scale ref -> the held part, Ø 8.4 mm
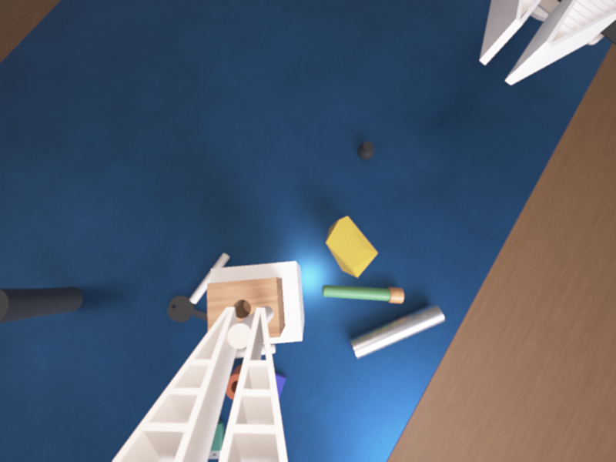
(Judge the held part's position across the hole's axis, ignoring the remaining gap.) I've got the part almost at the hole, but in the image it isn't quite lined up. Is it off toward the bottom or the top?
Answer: bottom
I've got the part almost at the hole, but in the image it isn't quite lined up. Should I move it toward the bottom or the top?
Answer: top
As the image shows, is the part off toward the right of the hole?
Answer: Yes
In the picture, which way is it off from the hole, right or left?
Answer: right
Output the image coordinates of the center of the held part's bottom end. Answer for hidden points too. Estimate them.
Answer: (266,313)
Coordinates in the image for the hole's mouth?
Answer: (241,309)
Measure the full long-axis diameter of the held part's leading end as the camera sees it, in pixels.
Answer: 14 px
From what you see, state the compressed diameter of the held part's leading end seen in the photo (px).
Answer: 13 px
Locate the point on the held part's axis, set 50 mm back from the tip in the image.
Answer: (246,330)
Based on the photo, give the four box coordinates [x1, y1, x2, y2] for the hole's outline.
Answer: [232, 299, 251, 318]
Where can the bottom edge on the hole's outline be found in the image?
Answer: (241,318)
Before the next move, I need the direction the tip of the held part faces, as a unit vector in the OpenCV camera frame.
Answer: [0.00, 0.17, 0.99]
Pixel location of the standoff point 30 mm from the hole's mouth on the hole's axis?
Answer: (226,316)
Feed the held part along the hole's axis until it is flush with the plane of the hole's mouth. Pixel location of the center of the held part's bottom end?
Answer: (267,311)
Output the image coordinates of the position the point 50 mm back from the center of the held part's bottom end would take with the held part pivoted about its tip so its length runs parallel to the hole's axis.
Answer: (246,329)
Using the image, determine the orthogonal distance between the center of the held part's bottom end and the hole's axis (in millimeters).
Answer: 15.3 mm
